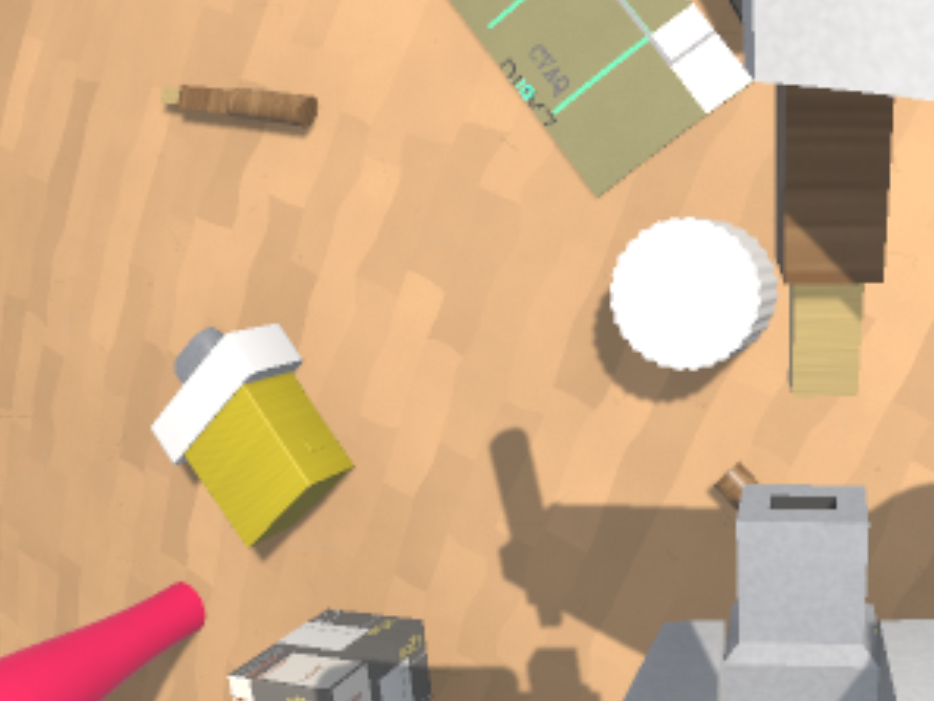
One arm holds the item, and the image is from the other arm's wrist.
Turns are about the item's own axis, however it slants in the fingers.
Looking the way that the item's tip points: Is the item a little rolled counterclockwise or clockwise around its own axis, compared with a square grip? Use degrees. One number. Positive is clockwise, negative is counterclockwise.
-30

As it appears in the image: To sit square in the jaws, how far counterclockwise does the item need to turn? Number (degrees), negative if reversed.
-30

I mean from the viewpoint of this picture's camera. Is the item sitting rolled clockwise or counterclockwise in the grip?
counterclockwise
